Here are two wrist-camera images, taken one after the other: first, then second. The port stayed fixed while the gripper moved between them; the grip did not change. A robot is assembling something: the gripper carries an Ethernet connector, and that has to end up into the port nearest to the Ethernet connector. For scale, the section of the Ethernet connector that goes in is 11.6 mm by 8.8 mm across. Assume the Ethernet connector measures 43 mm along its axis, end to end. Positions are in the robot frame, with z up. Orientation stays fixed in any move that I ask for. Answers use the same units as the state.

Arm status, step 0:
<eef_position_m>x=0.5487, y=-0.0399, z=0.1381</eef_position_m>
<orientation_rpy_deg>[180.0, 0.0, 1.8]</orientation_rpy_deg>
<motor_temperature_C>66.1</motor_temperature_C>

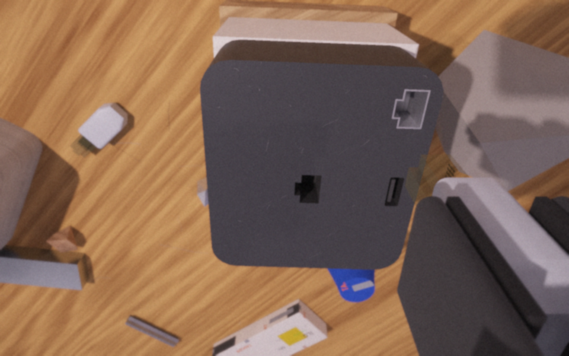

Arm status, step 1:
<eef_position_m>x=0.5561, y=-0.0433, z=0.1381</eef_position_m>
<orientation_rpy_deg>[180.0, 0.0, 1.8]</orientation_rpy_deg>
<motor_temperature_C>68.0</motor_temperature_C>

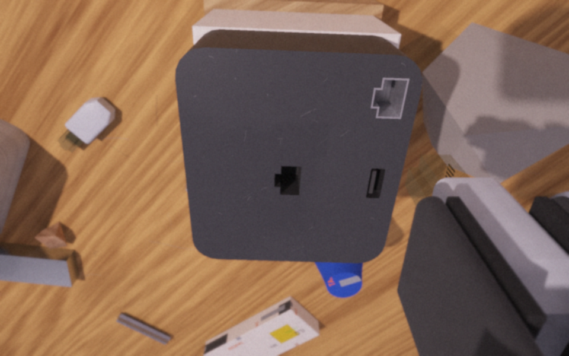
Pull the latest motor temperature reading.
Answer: 68.0 C
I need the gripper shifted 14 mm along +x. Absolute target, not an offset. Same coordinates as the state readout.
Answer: x=0.5701, y=-0.0433, z=0.1381
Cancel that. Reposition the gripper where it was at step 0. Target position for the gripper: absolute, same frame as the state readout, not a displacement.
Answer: x=0.5487, y=-0.0399, z=0.1381
